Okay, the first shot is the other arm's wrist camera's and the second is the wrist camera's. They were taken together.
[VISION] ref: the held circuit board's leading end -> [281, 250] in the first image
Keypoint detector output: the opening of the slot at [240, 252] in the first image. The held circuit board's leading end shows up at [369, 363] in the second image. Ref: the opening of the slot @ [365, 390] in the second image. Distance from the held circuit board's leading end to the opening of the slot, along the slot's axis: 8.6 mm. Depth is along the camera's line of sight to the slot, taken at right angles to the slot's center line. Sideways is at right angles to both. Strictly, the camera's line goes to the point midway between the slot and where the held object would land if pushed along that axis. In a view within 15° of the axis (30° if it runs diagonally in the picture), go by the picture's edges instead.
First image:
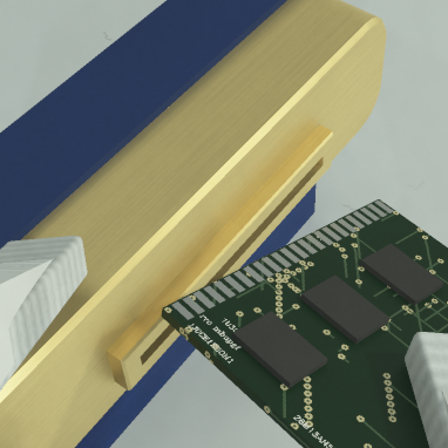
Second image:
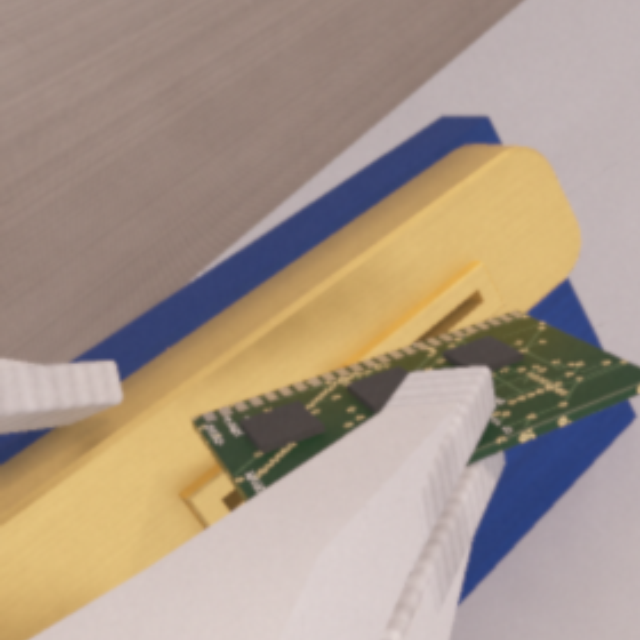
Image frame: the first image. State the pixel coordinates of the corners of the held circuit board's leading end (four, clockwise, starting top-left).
[164, 305], [376, 199], [374, 206], [163, 313]
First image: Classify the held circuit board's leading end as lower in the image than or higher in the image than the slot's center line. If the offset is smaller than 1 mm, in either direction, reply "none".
Higher
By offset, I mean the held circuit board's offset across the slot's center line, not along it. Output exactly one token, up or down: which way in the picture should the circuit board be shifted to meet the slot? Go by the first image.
down
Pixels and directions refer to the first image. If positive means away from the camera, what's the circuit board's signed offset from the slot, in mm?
-6.7 mm
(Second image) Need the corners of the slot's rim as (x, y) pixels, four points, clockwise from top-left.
[220, 499], [477, 288], [484, 301], [230, 513]
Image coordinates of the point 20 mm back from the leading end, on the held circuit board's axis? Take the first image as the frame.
[375, 325]
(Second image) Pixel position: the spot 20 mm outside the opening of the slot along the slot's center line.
[434, 415]
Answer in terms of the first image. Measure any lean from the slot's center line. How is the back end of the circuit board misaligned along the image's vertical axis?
Tilted down
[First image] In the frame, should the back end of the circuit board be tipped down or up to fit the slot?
up
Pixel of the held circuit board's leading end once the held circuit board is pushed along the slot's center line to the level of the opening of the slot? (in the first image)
[237, 225]
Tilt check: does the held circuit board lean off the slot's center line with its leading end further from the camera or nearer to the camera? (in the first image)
Further
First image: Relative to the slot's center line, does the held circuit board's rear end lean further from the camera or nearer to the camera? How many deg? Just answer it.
Nearer, 7.0 degrees
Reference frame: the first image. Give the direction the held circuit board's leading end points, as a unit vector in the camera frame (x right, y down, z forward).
[-0.72, -0.51, 0.47]
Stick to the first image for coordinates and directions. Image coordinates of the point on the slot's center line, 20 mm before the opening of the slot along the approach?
[340, 310]
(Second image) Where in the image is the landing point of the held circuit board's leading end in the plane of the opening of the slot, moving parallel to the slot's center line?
[340, 354]
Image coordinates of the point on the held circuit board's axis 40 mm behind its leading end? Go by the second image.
[482, 445]
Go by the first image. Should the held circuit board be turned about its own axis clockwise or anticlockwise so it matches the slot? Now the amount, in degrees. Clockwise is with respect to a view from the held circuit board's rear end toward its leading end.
Anticlockwise, 18.6 degrees
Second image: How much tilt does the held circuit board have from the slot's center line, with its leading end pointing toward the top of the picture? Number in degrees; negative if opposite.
+7.4
